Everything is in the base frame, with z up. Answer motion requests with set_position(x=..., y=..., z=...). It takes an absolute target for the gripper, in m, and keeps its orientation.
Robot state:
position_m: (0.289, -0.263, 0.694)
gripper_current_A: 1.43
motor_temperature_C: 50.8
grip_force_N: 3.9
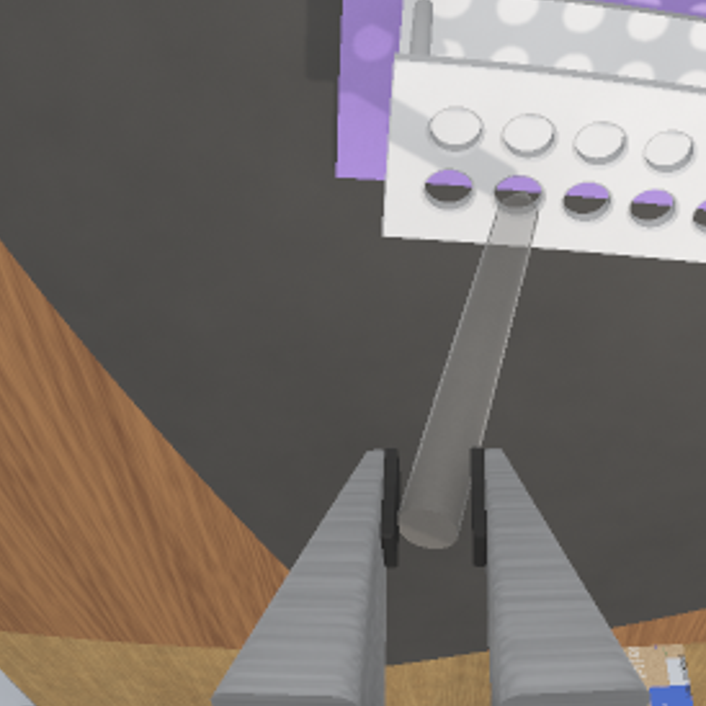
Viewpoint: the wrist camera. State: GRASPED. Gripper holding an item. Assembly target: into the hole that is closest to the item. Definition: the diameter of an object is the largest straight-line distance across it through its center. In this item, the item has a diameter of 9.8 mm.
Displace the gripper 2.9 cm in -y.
set_position(x=0.289, y=-0.292, z=0.694)
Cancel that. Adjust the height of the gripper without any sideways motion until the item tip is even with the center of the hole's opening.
set_position(x=0.289, y=-0.263, z=0.694)
